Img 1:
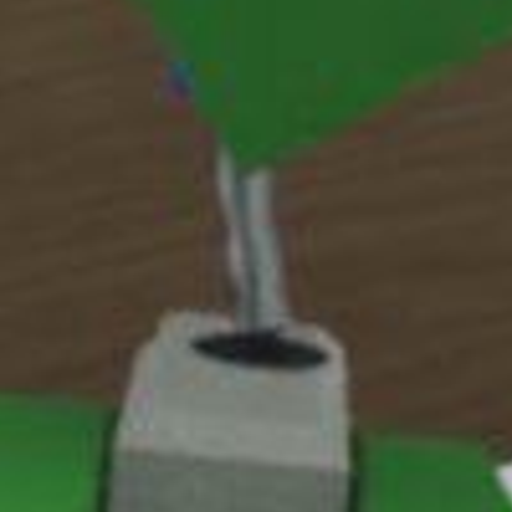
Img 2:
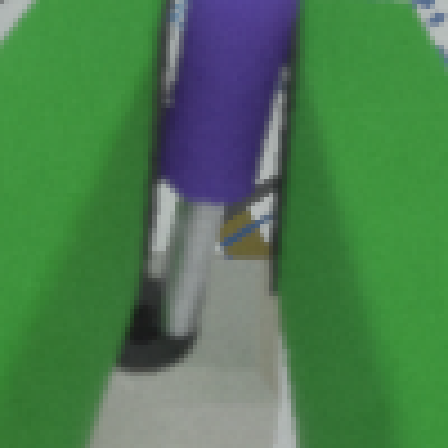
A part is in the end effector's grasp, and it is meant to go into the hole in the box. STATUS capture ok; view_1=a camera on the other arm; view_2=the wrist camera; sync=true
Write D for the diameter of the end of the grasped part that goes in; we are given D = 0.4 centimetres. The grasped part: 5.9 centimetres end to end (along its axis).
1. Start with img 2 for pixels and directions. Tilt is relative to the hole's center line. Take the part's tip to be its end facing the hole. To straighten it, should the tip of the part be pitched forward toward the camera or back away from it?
The tip should be pitched back away from the camera.
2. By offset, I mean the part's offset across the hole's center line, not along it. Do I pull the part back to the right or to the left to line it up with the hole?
left
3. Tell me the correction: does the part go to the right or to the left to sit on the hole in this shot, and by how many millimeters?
To the left, 2.9 millimeters
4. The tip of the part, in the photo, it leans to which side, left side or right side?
left
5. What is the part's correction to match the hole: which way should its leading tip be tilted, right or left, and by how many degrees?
Right, 6 degrees
